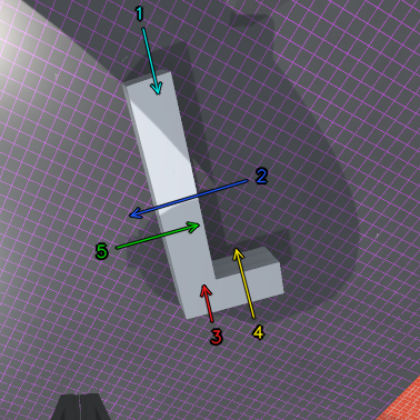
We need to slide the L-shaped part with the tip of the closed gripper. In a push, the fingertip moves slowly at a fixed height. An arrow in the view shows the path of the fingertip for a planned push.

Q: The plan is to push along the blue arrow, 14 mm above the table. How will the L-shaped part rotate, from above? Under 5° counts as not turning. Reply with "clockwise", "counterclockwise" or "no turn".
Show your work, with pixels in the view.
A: The push goes from (246, 180) to (131, 215).
In the view, it goes mostly left.
The center of mass is at (190, 220).
The push's line passes above the center of mass.
Pushing left, above the center of mass, turns it counterclockwise.
Answer: counterclockwise
